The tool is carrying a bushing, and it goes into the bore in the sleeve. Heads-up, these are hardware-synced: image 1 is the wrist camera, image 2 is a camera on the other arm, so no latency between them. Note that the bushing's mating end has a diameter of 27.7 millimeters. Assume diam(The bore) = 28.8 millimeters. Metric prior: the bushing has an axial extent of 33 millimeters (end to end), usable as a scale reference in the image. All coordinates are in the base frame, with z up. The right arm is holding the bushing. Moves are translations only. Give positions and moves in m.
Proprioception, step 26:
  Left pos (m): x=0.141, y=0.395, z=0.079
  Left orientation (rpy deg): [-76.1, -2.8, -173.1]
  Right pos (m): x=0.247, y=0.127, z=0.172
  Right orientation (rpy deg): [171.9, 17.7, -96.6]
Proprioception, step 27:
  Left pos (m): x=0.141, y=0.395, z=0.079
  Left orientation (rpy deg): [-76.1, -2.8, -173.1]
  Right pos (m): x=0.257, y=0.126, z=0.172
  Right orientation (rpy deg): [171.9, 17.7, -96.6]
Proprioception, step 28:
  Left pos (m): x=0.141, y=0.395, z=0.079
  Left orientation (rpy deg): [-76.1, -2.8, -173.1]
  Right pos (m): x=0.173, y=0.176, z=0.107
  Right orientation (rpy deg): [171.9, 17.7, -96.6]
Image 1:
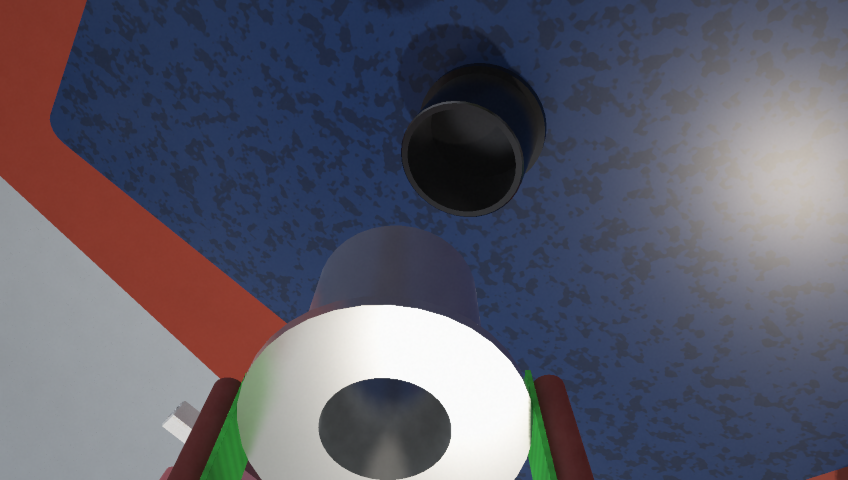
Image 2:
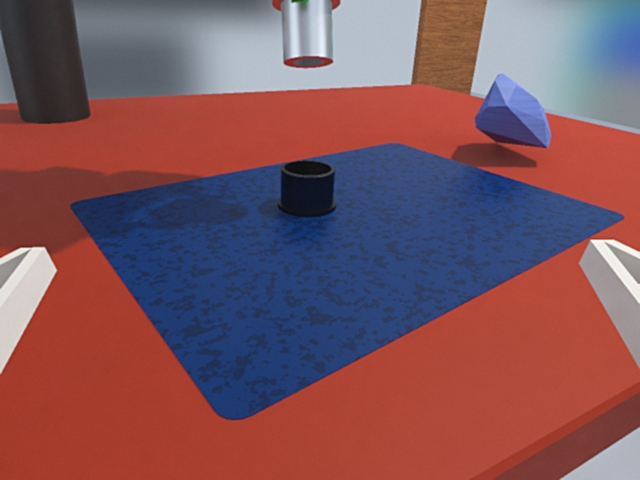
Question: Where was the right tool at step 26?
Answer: x=0.247, y=0.127, z=0.172

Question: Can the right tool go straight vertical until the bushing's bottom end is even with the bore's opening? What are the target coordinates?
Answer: x=0.173, y=0.176, z=0.048

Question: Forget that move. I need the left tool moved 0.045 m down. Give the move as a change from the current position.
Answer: x=0.000, y=0.000, z=-0.045
